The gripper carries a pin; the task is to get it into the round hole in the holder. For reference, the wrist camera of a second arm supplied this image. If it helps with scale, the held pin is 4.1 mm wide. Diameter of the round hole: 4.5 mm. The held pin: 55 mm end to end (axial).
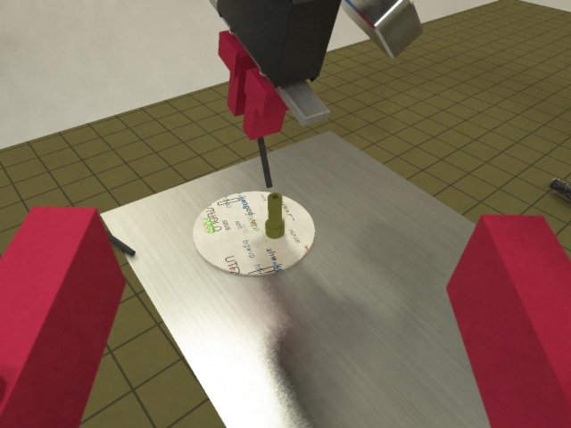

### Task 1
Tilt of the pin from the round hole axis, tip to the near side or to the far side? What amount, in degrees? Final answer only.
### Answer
Near side, 19 degrees
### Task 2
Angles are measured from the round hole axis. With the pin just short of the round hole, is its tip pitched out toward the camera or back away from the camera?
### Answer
Out toward the camera
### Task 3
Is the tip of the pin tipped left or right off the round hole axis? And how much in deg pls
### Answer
Right, 10 degrees
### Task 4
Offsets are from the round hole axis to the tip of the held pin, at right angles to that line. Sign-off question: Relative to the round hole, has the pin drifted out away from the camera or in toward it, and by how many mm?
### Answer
Out away from the camera, 2 mm
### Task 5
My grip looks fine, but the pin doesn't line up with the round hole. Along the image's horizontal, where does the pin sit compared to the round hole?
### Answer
To the left of it.
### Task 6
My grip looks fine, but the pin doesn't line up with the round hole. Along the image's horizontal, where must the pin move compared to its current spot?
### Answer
To the right of it.
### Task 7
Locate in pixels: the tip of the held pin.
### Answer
[269, 186]
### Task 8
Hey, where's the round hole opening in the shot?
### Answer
[275, 196]
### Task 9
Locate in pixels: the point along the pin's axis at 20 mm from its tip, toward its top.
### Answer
[264, 157]
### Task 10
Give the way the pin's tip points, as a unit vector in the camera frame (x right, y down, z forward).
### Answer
[0.16, 0.91, 0.37]
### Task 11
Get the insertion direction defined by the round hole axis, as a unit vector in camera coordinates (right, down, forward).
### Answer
[-0.02, 0.76, 0.65]
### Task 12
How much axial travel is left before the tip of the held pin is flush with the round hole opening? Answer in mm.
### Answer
7 mm
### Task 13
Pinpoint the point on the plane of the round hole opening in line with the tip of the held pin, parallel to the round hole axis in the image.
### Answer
[269, 195]
